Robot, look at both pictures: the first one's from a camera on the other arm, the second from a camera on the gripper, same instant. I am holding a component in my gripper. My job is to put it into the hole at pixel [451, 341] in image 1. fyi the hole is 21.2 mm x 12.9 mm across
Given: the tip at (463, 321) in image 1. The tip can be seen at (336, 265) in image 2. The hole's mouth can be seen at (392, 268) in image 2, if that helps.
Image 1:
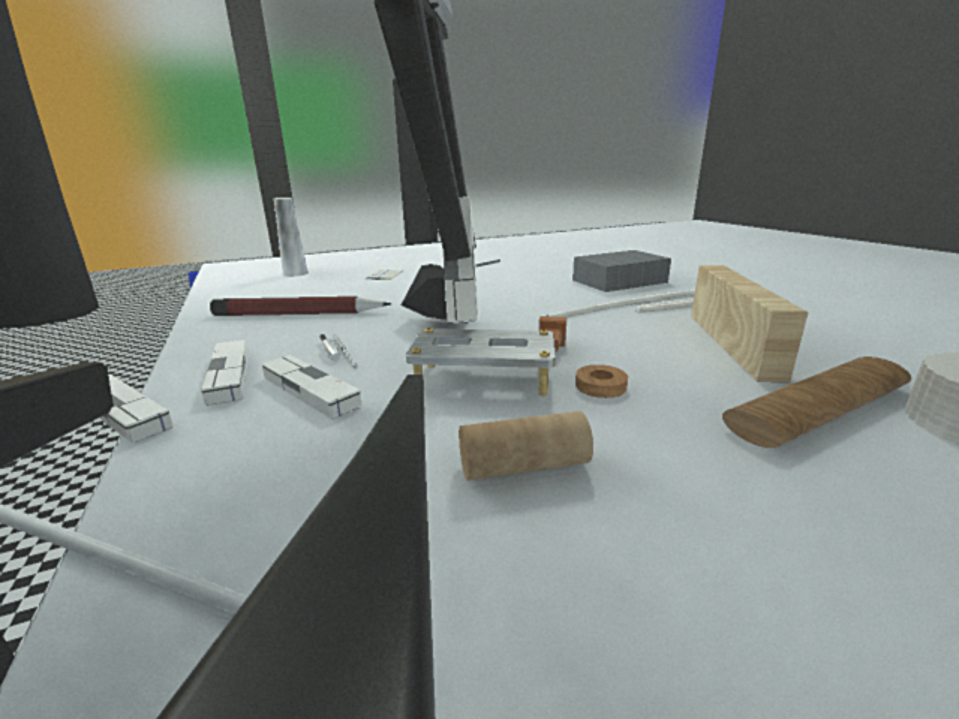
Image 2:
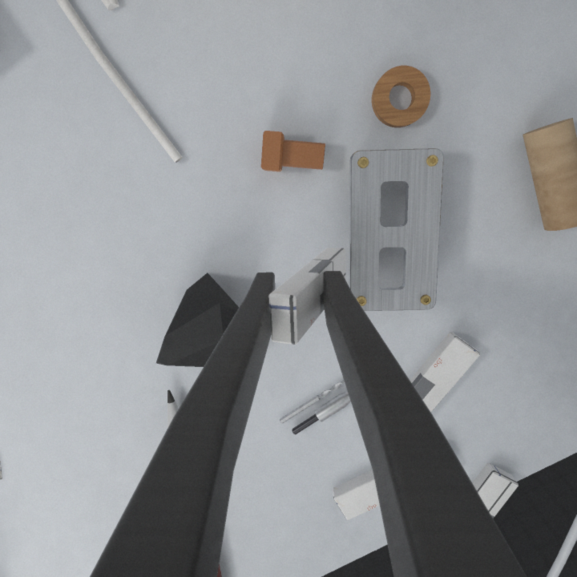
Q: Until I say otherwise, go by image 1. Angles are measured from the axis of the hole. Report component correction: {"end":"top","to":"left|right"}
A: {"end":"top","to":"right"}

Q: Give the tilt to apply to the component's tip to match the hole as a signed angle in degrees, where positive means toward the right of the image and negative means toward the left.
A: -2°

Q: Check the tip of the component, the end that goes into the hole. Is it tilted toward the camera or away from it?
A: Toward the camera

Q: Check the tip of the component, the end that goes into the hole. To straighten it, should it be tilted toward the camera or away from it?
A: Away from it

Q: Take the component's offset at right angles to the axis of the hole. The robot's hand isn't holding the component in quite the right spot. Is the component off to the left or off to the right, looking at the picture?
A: It's off to the right.

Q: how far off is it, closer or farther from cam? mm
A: farther, 27 mm

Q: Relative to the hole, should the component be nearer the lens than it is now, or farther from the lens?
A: Nearer

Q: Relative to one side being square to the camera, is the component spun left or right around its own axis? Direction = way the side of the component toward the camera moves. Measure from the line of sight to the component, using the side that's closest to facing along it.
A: Left
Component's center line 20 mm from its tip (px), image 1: (461, 288)
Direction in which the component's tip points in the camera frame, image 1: [0.06, 1.00, 0.05]
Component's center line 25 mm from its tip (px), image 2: (321, 280)
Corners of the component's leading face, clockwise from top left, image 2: (328, 249), (344, 249), (344, 281), (328, 280)
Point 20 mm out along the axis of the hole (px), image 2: (401, 277)
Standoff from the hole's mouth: 2 mm
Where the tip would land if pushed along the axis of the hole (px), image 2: (335, 264)
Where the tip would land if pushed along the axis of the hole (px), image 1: (463, 325)

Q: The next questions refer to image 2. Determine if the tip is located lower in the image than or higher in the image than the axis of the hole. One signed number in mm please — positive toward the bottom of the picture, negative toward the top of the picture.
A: -2

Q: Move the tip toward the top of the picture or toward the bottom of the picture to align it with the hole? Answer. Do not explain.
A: Down
